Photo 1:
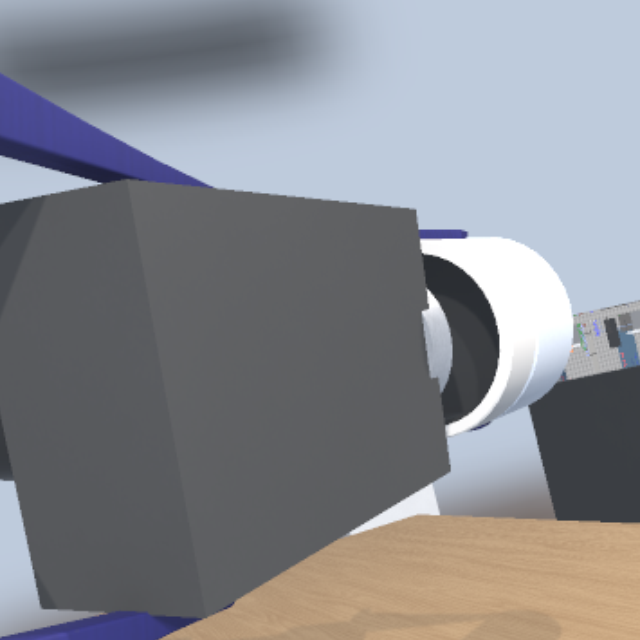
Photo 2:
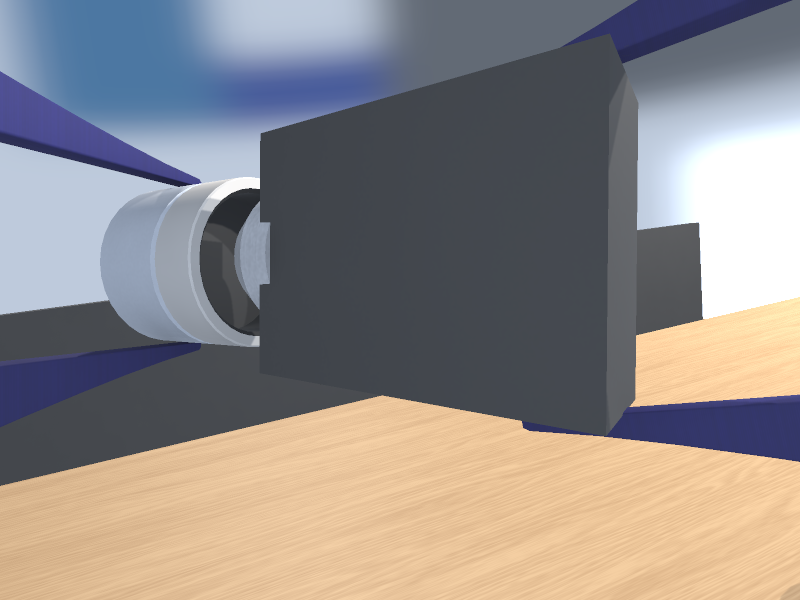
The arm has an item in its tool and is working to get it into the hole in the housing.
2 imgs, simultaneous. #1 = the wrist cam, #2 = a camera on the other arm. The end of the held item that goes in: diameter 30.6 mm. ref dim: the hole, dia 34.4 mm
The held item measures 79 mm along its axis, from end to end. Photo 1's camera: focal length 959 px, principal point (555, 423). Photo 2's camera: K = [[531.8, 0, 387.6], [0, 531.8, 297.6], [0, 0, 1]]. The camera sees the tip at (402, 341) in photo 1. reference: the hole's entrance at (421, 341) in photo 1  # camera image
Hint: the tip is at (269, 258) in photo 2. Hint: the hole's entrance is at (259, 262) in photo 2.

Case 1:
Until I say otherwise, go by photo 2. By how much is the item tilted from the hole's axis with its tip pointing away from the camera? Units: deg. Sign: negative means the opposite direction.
0
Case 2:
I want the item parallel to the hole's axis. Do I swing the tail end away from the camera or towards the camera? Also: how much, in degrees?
0 deg
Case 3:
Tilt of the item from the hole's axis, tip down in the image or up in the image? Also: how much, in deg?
0 deg
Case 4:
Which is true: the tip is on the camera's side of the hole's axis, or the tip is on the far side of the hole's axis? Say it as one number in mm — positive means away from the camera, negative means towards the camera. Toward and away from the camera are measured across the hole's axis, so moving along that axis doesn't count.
-1.5
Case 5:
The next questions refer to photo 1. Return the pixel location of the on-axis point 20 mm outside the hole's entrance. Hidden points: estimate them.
(367, 353)
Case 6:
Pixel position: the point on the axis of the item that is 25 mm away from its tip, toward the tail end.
(328, 358)
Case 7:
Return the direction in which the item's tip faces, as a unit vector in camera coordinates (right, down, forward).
[0.39, -0.19, 0.90]
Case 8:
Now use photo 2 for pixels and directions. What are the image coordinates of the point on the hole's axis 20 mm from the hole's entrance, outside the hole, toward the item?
(323, 260)
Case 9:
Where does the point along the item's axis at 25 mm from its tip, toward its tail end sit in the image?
(354, 255)
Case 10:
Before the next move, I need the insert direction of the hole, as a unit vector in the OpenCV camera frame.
[-0.85, -0.01, 0.52]
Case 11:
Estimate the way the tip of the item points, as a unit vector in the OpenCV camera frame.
[-0.85, -0.01, 0.53]
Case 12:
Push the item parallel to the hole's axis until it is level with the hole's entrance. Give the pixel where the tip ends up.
(255, 259)
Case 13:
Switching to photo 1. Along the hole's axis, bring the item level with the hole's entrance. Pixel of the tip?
(414, 339)
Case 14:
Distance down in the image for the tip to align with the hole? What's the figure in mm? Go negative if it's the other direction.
0.8
